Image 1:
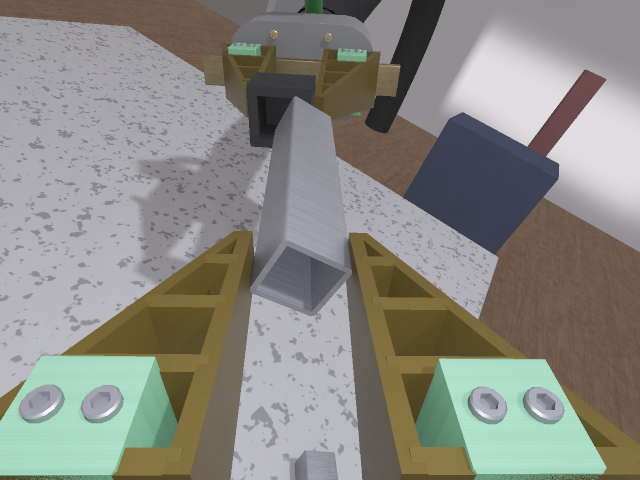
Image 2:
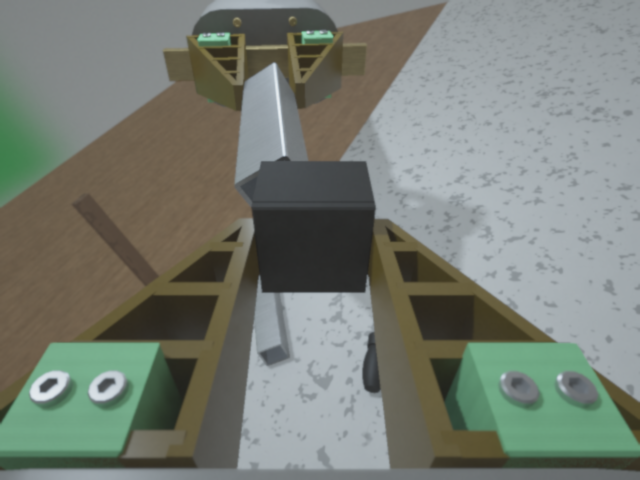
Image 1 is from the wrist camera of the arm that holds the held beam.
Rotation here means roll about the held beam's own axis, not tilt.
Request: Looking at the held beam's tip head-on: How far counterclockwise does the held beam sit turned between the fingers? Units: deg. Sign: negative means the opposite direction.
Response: 29
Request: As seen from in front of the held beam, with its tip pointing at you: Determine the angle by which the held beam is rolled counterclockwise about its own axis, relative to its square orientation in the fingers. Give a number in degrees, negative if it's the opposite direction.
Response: 29
